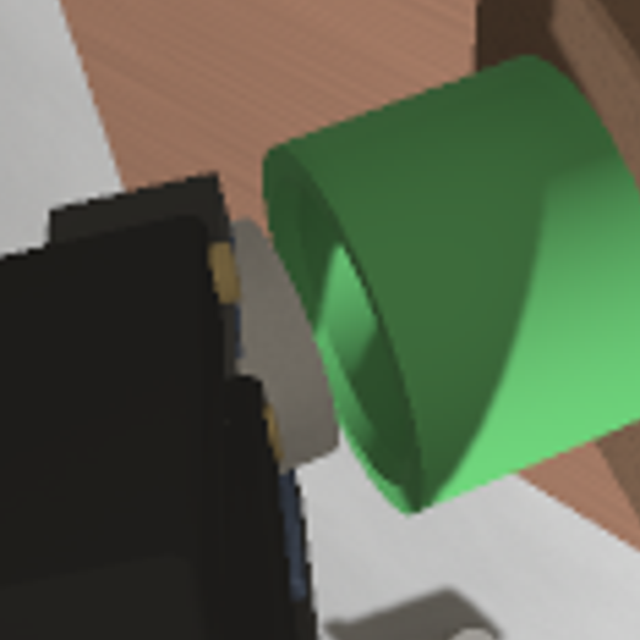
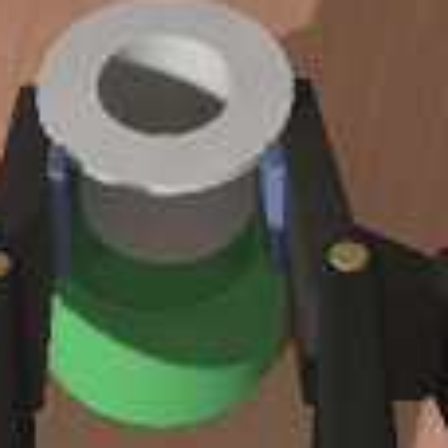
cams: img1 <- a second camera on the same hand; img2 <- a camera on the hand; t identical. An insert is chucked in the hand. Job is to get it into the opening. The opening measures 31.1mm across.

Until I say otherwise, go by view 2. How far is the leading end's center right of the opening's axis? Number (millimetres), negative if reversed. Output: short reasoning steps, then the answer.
Leading end at (167, 192), opening at (156, 215)
Gap along the axis ≈ 5.6 mm
Pushed straight in, it lands at (168, 215)
Its miss has a component of 11.8 px right
Scale that way ≈ 6.45 px/mm
Offset = 11.8 / 6.45 = 1.8 mm
Answer: +1.8
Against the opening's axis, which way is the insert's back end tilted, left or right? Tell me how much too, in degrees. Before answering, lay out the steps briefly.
Leading end at (167, 192)
20 mm back along its center line: (165, 105)
If it were straight, that would be at (165, 104)
The difference has a component of 0.1 px left
At about 7.09 px/mm, that's 0.1 / 7.09 = 0.0 mm
Its back end leans asin(0.0 / 20) = 0° that way
Answer: 0°
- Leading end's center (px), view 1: (287, 335)
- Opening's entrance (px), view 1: (339, 331)
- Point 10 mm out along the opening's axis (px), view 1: (252, 365)
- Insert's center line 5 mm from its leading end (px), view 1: (243, 352)
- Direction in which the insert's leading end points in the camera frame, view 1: [0.92, -0.35, 0.17]
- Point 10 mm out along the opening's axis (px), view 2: (155, 175)
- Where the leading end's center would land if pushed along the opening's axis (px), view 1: (335, 316)
